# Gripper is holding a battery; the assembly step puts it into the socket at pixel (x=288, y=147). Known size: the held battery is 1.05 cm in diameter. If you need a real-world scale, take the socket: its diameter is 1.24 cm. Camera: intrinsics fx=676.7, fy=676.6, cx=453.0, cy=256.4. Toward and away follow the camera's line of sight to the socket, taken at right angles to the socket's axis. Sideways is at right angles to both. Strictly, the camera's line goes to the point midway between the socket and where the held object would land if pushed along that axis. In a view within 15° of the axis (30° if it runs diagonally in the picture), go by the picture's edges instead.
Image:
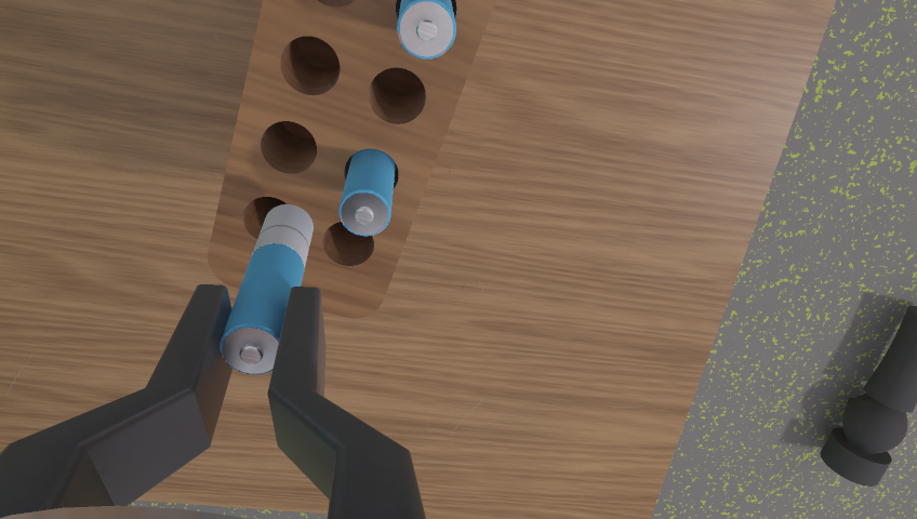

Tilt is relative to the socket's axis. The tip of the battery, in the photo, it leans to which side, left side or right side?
left
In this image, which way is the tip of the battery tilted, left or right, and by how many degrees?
Left, 2 degrees
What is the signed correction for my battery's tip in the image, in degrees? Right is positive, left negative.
2°
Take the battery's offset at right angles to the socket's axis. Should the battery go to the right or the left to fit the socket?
It should go to the left.
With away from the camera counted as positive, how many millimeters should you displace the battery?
-12 mm
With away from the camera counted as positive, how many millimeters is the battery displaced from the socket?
12 mm
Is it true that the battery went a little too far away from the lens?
Yes
